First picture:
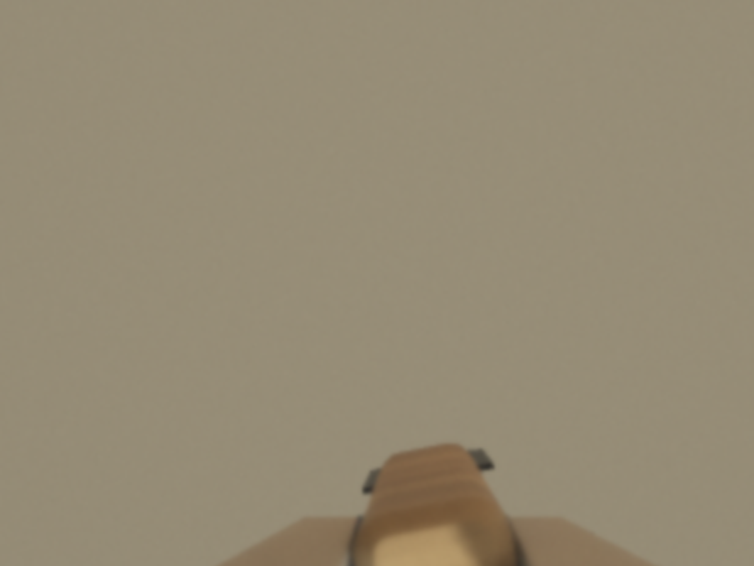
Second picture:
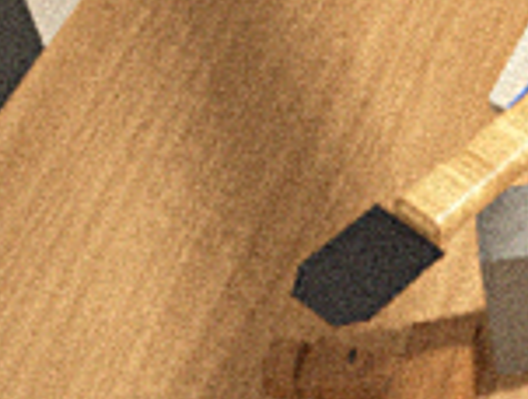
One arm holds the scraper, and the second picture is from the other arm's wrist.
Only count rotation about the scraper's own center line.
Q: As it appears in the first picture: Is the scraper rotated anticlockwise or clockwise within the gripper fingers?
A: Anticlockwise
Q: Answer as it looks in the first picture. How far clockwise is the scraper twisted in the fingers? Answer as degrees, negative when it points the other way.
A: -11
